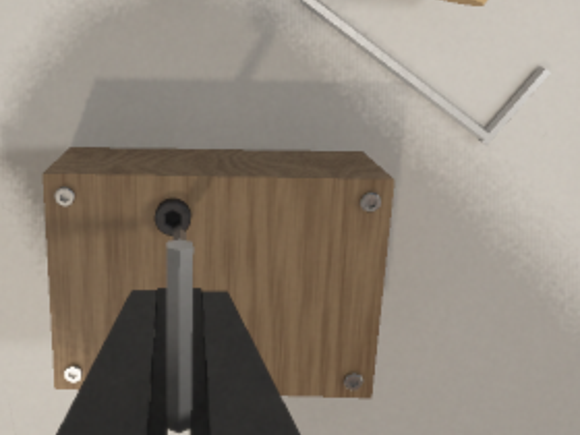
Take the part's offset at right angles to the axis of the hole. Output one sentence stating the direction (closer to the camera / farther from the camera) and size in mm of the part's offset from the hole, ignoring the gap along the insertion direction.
The part is 1.3 mm farther from the camera.

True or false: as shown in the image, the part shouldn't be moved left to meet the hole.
False

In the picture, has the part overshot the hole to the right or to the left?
It has overshot to the right.

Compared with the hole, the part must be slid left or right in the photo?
Left

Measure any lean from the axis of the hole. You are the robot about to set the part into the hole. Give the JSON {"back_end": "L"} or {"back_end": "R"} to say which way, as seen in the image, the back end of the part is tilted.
{"back_end": "R"}

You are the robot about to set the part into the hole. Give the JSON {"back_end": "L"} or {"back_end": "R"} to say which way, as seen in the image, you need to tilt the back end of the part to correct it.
{"back_end": "L"}

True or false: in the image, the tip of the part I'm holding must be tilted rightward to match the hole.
True
